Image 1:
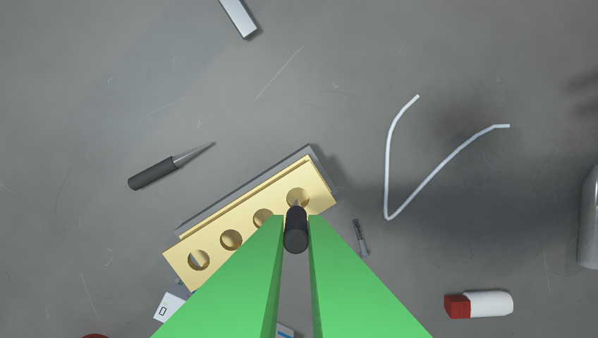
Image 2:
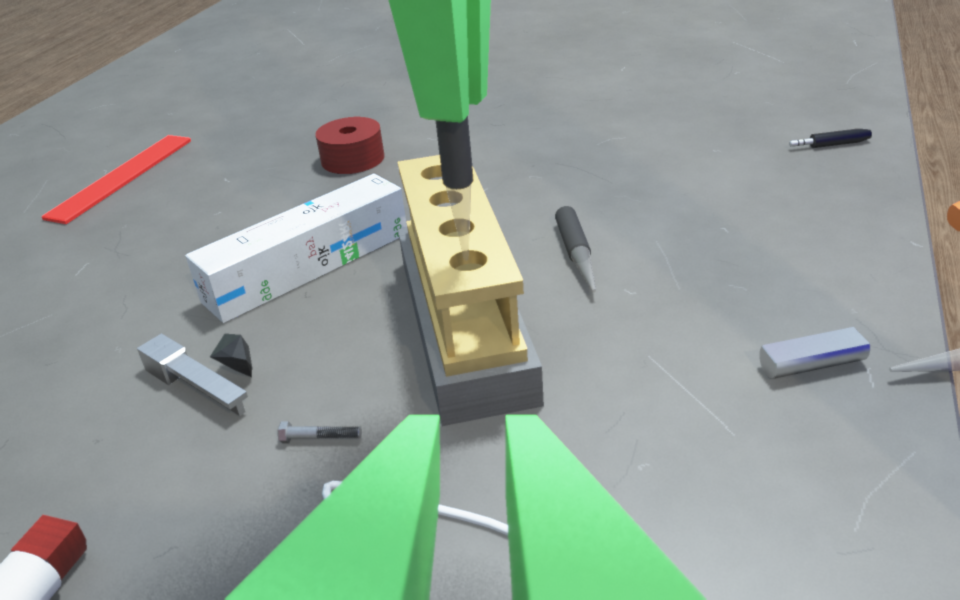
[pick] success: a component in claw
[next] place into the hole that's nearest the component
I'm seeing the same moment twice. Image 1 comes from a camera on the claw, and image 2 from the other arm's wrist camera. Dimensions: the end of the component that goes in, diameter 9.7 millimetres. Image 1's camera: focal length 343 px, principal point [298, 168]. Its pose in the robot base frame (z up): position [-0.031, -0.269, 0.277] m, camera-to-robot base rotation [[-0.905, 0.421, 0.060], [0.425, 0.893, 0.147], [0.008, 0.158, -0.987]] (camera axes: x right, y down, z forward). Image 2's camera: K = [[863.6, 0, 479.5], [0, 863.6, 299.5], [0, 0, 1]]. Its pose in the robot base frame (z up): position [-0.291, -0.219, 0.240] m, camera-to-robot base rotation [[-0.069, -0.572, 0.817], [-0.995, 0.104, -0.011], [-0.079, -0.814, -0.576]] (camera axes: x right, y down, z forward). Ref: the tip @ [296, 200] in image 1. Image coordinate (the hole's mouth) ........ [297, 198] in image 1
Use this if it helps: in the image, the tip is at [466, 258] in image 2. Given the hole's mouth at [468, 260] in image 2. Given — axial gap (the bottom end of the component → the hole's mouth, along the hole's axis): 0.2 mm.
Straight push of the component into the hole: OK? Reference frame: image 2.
Yes. It's lined up and straight, so push it straight in.
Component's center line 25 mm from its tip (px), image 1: [296, 211]
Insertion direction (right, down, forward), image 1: [-0.01, -0.16, 0.99]
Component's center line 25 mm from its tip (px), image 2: [460, 202]
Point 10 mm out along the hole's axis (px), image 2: [466, 238]
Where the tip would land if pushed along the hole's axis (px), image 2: [466, 259]
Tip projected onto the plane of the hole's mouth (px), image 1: [296, 200]

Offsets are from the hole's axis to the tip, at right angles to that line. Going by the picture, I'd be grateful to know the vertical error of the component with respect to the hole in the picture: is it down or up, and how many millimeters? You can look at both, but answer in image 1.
Down, 1.1 mm
